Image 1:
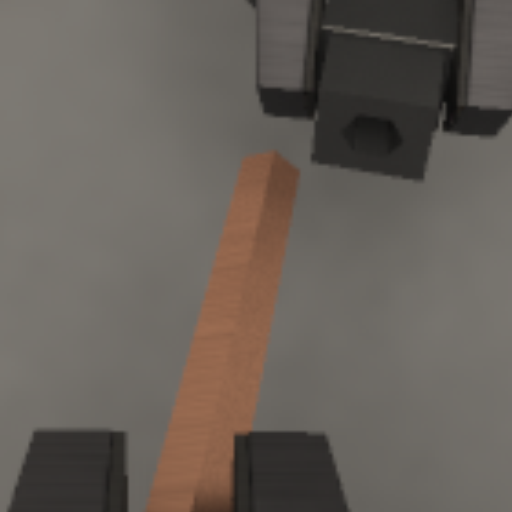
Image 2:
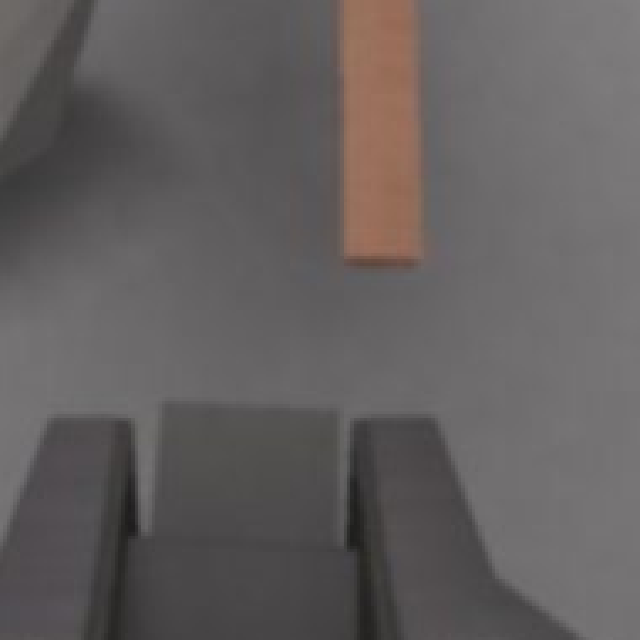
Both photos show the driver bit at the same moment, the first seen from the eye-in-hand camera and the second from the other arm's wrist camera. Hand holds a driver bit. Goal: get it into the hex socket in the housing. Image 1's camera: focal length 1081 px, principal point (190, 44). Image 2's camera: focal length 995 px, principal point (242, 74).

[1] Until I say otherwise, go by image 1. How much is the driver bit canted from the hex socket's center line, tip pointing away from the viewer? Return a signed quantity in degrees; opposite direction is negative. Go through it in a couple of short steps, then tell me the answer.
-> If it were straight, the driver bit would be seen about 49° from end-on
It's seen about 35° from end-on
Its tail end leans 49 - 35 = 14° toward the viewer, so its tip points away from the viewer
=> 14
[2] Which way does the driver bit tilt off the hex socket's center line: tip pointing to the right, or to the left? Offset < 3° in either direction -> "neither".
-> neither
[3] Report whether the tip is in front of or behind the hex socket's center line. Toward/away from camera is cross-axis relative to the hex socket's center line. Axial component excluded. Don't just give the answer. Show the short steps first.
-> Image 1: tip at (268, 175), hex socket at (372, 136)
Image 2: tip at (383, 265), hex socket at (253, 420)
Let g be the gap along the axis, d the offset away from image 1's camera, and s the offset to the right in image 1
s ≈ -13.2 mm
In image 1 it looks 7.5 mm out along the axis: 0.72 g + 0.69 d + 0.04 s = 7.5
In image 2 it looks 16.1 mm out along the axis: 0.98 g - 0.17 d - 0.02 s = 16.1
Solving: g = 15.4 mm, d = -4.4 mm
=> In front
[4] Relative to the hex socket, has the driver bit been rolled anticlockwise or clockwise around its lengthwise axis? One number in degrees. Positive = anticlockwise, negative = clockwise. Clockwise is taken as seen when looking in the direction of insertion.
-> 24
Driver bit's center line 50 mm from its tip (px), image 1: (202, 463)
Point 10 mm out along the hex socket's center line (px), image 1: (364, 187)
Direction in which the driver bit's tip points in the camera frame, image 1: [0.19, -0.45, 0.87]
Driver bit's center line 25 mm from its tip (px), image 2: (379, 36)
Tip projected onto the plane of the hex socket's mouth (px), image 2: (385, 418)
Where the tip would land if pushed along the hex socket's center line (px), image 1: (287, 98)
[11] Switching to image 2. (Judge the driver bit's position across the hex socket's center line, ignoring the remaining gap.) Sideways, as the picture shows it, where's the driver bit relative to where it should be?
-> Too far right
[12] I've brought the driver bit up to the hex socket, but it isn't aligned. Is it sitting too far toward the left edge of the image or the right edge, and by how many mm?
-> The right edge, 13.1 mm
